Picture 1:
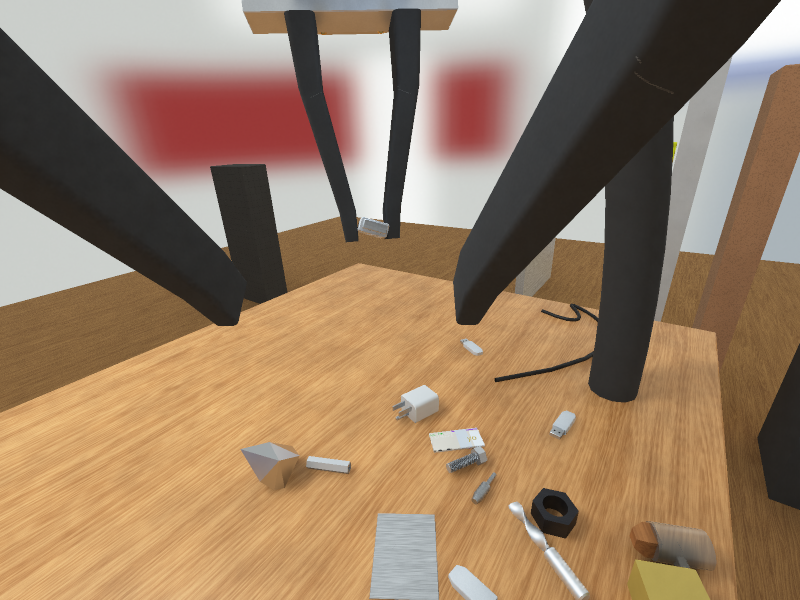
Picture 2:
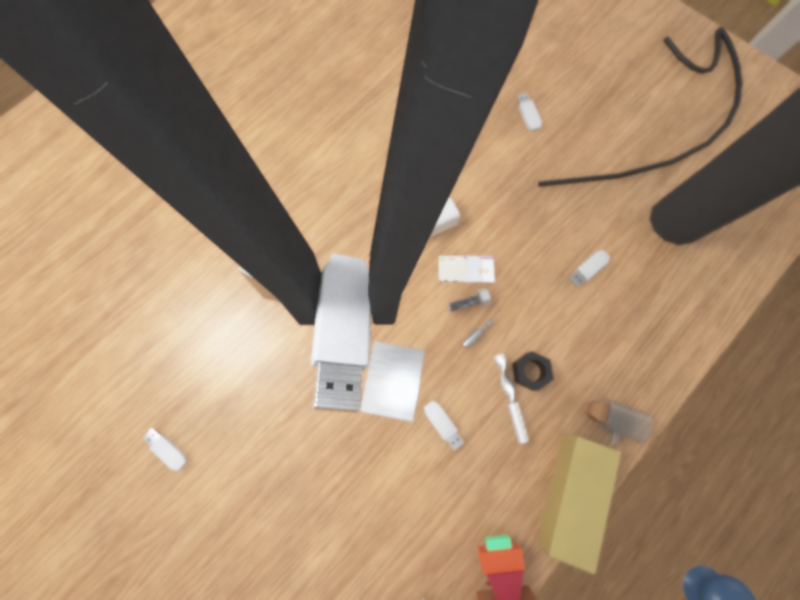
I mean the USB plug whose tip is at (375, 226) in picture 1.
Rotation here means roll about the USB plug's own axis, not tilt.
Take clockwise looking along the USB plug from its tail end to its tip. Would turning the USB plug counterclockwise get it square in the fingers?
no
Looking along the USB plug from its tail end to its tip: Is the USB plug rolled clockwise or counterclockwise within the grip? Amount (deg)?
counterclockwise, 19.8°
